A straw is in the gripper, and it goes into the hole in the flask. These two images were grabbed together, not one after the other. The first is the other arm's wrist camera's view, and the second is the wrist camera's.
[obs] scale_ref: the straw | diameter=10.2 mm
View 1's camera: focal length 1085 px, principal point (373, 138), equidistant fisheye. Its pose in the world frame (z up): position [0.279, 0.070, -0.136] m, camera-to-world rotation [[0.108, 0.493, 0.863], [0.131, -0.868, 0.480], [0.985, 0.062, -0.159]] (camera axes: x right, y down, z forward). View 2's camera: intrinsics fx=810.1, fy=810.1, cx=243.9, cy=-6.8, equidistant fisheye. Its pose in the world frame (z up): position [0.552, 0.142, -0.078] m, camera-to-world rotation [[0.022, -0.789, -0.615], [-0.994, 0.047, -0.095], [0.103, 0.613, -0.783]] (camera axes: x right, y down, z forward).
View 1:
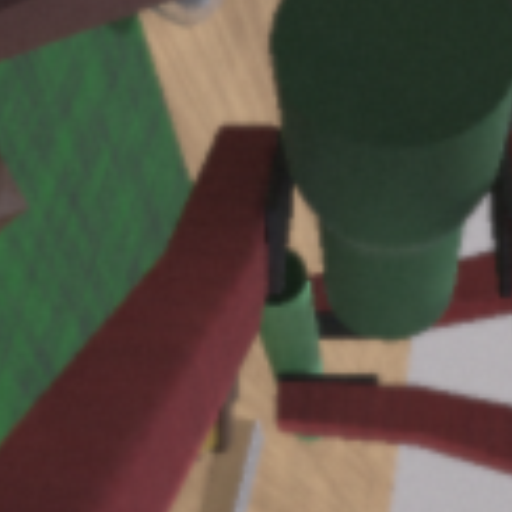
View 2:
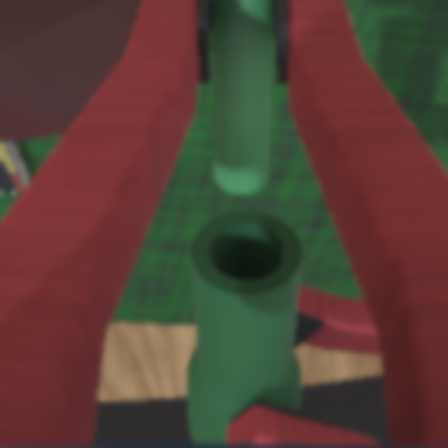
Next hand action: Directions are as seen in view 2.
Shift the straw 1 mm to the right and 18 mm toward the viewer. Then slide it straight in.
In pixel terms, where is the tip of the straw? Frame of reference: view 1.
(275, 275)
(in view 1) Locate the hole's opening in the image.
(389, 280)
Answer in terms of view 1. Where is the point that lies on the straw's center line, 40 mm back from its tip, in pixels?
(293, 353)
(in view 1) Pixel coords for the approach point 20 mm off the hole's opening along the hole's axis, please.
(387, 323)
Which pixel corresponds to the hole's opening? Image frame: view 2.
(246, 251)
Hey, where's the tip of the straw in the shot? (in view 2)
(241, 175)
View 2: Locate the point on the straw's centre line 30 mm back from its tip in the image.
(242, 48)
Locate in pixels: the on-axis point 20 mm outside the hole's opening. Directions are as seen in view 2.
(248, 171)
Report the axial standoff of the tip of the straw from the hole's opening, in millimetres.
2 mm
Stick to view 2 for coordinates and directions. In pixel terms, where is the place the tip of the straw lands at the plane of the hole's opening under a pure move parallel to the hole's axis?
(241, 181)
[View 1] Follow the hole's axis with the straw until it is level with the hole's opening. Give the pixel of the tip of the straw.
(274, 270)
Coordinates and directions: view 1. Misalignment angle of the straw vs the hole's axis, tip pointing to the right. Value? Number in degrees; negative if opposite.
0
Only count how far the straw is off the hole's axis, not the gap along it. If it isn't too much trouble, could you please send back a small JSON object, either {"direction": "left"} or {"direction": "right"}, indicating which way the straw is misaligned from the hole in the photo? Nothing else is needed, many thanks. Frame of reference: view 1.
{"direction": "left"}
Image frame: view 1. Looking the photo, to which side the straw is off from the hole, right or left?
Left
